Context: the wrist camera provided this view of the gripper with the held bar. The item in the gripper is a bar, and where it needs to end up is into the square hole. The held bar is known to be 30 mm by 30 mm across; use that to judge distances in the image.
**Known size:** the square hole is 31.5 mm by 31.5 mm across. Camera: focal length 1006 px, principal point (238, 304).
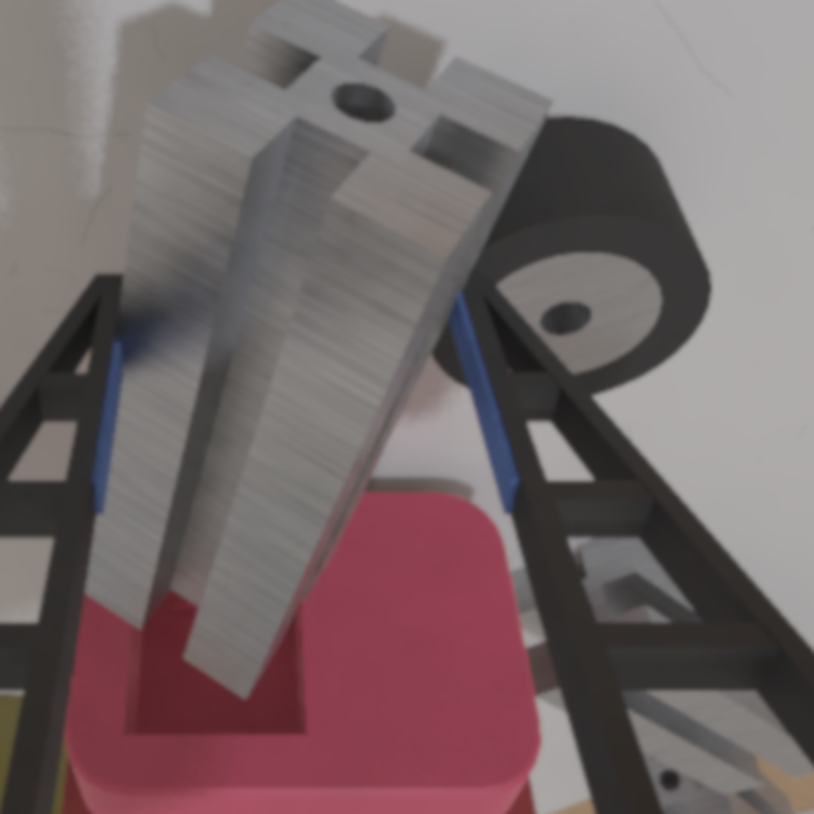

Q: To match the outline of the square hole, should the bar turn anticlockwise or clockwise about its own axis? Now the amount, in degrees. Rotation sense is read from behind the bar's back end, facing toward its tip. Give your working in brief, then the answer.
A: Across its tip, its midline runs from (136, 522) to (292, 621)
Matched to the square hole, that would run from (120, 562) to (303, 578)
So it's rolled about 30° clockwise
So: 30° anticlockwise
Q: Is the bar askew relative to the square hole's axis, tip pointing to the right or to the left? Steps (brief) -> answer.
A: Tip at (212, 570)
50 mm back along its center line: (274, 378)
If it were straight, that would be at (205, 375)
The difference has a component of 69.0 px to the right
At about 7.93 px/mm, that's 69.0 / 7.93 = 8.7 mm
Its back end leans asin(8.7 / 50) = 10° that way, so its tip points to the left
So: Left
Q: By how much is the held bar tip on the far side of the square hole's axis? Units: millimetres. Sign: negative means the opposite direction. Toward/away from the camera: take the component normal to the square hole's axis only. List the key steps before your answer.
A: Tip at (212, 570), square hole at (216, 646)
Gap along the axis ≈ 27.7 mm
Pushed straight in, it lands at (215, 645)
Its miss has a component of 1.0 px further from the camera
Scale that way ≈ 5.28 px/mm
Offset = 1.0 / 5.28 = 0.2 mm
So: 0.2
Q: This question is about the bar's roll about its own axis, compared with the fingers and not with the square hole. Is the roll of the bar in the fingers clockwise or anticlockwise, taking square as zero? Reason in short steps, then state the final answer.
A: Across its tip, its midline runs from (136, 522) to (292, 621)
Square in the fingers, that would run from (120, 562) to (303, 578)
So it's rolled about 30° clockwise
So: Clockwise
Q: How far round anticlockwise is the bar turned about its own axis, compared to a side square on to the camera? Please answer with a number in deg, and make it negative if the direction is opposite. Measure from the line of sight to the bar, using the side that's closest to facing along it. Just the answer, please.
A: -15
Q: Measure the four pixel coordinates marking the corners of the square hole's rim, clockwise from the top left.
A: (136, 567), (299, 567), (307, 734), (123, 734)
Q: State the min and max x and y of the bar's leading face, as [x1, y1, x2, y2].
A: [82, 461, 334, 699]
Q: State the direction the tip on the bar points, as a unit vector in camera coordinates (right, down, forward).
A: [-0.17, 0.67, 0.72]
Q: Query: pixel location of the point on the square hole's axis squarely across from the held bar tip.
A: (213, 571)
